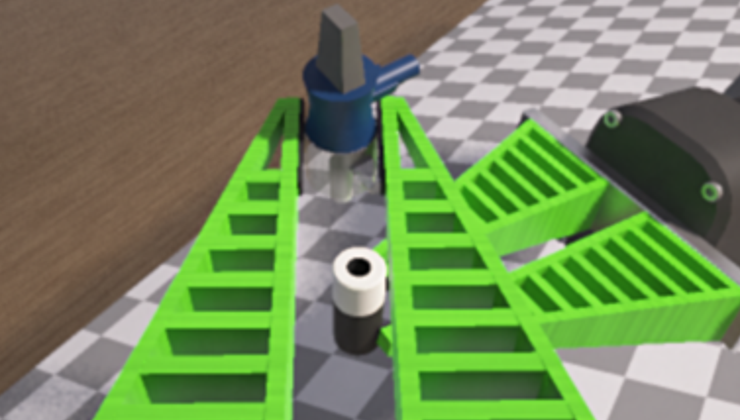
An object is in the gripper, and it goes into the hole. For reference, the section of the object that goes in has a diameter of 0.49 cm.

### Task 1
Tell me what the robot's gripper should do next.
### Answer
Swing the object's back end 5.4 deg farther from the camera, pivoting on its leading end. Move the object 3.8 mm right and 9.2 mm closer to the camera. Then guide it straight in.
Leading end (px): (341, 196)
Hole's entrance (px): (358, 267)
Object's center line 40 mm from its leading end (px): (340, 51)
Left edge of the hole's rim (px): (346, 266)
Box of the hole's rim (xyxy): [346, 257, 371, 276]
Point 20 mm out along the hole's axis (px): (360, 200)
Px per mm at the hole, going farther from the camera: 3.8
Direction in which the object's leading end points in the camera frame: [0.01, 0.69, 0.72]
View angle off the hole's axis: 39.2 deg
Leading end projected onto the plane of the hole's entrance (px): (341, 233)
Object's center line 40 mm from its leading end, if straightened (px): (341, 38)
